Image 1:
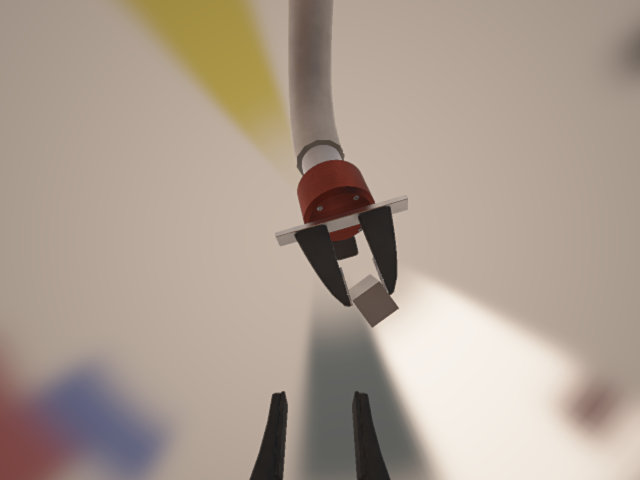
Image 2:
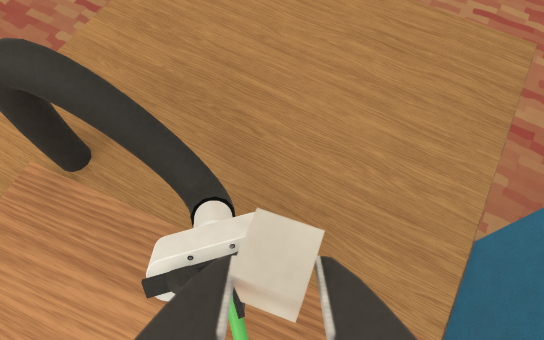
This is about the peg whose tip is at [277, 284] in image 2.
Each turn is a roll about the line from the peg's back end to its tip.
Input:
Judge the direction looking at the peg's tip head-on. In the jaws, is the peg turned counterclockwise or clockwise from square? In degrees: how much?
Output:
20 degrees counterclockwise
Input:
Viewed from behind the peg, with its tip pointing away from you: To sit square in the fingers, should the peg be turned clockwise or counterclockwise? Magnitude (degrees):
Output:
20 degrees counterclockwise
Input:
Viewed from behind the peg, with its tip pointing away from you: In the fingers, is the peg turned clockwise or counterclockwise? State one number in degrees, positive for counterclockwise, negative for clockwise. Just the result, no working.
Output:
-20
